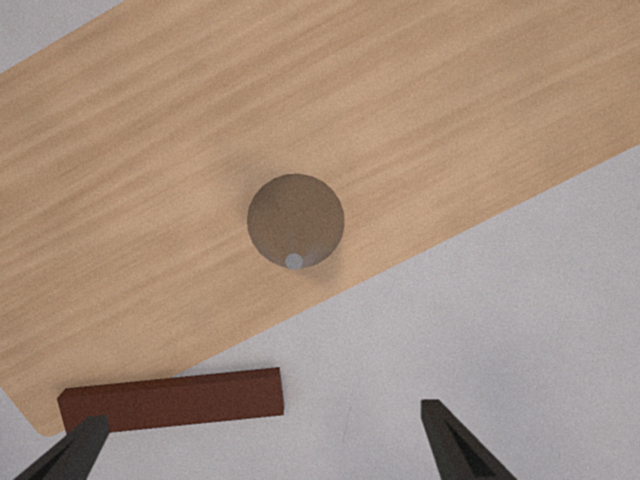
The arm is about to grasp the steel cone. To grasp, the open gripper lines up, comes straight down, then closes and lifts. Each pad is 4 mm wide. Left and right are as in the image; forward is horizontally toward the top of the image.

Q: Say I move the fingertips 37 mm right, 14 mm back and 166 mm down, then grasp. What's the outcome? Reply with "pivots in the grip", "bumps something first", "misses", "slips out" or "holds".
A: bumps something first

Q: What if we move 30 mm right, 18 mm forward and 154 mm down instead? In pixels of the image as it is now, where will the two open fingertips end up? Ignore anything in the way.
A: (282, 198) and (408, 193)

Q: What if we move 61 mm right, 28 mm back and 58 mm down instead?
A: (362, 382) and (548, 373)

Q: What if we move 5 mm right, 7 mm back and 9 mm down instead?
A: (151, 425) and (432, 411)

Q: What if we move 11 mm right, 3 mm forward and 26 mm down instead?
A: (190, 347) and (440, 336)

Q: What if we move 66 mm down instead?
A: (183, 299) and (374, 291)

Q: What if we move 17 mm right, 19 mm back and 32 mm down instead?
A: (221, 409) and (449, 397)
